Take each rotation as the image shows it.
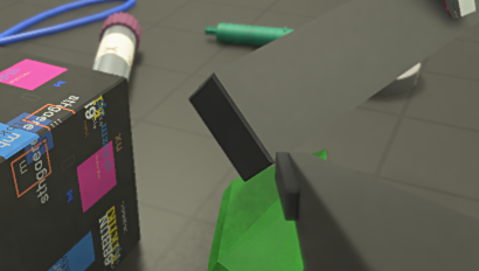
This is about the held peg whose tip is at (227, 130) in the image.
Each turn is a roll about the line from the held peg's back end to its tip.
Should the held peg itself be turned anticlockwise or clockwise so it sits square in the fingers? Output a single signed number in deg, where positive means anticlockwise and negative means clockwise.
-12
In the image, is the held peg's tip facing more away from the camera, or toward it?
toward
